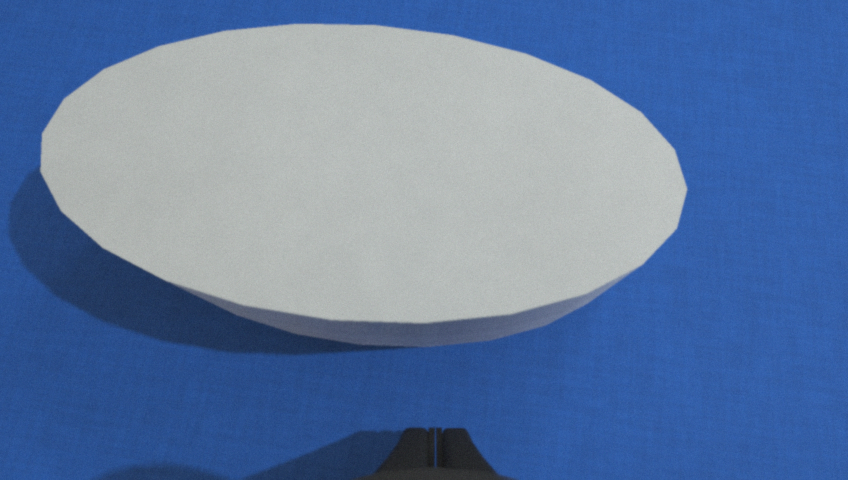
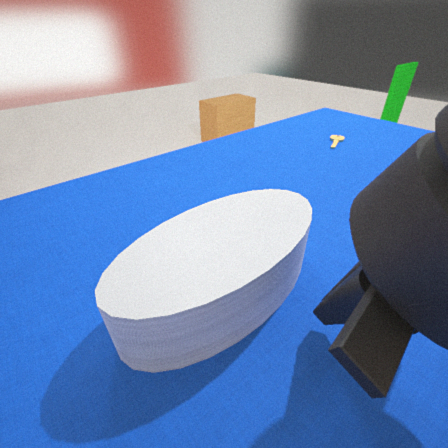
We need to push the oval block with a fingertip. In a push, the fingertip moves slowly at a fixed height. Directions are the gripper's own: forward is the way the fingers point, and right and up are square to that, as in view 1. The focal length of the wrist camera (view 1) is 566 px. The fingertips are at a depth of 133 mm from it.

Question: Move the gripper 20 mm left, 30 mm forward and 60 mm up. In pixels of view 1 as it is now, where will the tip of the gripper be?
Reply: (361, 179)

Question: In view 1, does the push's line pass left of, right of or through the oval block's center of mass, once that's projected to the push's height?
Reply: Through it

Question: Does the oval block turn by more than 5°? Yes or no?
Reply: No
